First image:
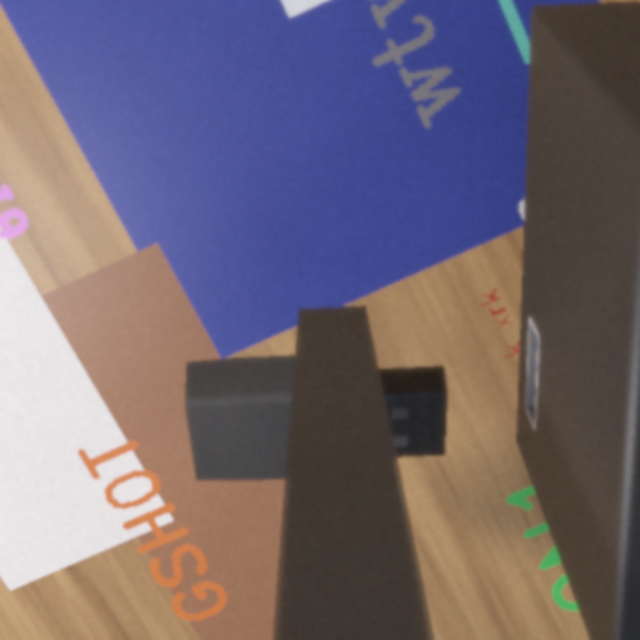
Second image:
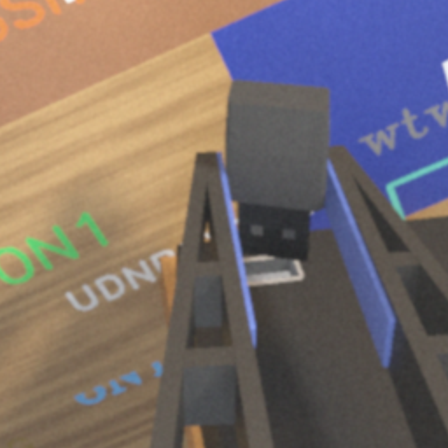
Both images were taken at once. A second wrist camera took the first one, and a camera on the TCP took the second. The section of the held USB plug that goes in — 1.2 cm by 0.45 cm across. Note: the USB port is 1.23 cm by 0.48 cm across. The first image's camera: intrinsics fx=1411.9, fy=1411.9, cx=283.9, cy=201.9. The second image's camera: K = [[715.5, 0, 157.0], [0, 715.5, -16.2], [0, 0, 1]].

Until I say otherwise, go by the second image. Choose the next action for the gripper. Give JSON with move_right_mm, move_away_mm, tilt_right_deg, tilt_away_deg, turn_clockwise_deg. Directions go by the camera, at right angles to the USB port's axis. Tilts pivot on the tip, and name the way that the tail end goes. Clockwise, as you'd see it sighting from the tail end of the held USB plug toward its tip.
{"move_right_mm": -1.1, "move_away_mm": 6.4, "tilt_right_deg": 2, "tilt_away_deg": -2, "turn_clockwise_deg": -20}
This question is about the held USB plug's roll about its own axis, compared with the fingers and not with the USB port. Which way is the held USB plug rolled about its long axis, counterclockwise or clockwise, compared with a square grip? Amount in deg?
Clockwise, 15 degrees
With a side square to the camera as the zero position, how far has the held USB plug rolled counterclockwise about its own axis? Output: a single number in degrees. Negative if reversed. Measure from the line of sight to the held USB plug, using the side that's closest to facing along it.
-2
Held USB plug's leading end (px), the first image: (445, 411)
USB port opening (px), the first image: (532, 373)
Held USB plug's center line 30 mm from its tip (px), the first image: (200, 421)
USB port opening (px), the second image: (264, 269)
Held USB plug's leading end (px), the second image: (272, 248)
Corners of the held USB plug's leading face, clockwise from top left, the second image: (239, 235), (308, 244), (307, 263), (236, 253)
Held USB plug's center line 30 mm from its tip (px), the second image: (278, 100)
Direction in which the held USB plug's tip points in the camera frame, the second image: [0.03, 0.92, 0.40]
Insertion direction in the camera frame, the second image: [0.00, 0.90, 0.43]
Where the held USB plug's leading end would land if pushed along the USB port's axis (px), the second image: (268, 298)
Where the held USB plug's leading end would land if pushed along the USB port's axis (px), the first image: (542, 406)
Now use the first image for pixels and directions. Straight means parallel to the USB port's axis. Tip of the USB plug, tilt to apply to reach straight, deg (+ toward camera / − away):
-3°
